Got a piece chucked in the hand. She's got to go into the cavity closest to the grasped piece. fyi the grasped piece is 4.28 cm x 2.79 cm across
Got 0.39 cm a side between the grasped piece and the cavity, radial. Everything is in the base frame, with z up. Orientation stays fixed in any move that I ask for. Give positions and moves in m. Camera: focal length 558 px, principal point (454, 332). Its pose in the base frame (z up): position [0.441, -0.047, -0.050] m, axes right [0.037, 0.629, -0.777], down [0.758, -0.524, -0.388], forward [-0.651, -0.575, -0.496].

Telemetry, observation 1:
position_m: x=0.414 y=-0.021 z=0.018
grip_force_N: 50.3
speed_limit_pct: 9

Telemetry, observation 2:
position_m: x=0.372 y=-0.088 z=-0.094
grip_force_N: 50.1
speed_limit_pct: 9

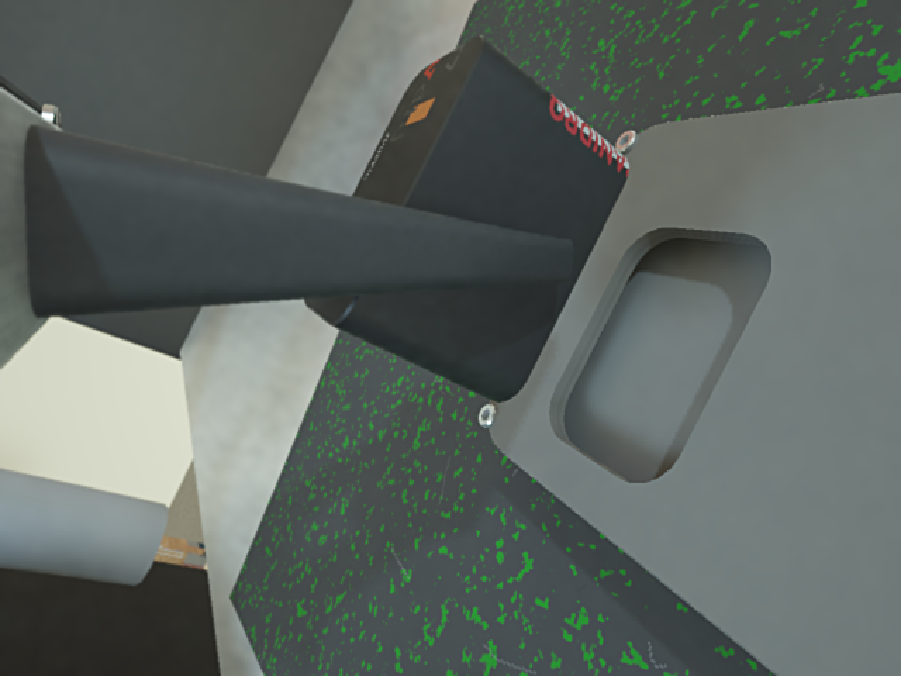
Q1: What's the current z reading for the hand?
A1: -0.094 m
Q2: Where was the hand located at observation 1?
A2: x=0.414 y=-0.021 z=0.018
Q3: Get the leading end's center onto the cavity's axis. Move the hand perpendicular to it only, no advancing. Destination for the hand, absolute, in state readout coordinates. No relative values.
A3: x=0.372 y=-0.088 z=-0.094
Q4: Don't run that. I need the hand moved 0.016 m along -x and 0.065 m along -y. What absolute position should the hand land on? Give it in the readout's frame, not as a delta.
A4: x=0.356 y=-0.153 z=-0.094
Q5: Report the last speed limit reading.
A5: 9%
